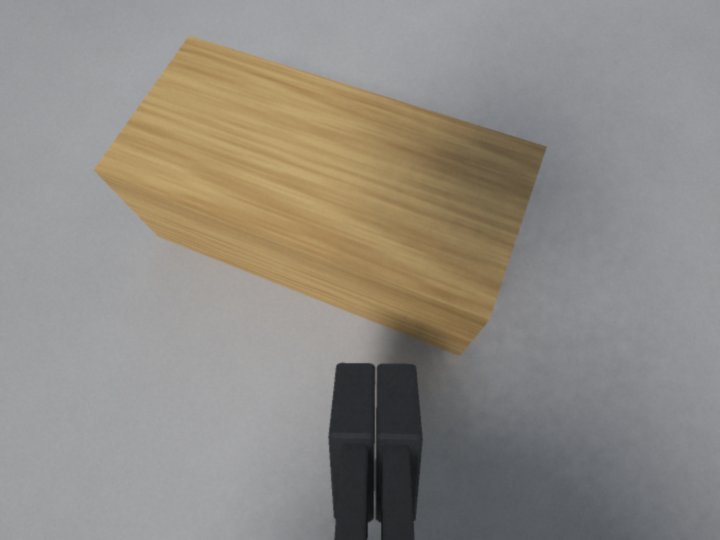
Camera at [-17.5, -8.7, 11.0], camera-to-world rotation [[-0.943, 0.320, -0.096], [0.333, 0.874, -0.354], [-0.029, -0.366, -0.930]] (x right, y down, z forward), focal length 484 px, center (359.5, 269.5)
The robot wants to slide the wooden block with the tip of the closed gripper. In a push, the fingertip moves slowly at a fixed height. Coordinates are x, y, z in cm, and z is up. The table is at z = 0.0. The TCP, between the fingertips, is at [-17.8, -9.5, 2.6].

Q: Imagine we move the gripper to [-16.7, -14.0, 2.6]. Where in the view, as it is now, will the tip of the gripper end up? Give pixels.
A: [246, 205]

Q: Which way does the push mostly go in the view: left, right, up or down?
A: up

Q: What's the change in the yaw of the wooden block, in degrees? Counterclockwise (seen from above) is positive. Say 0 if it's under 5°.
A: -11
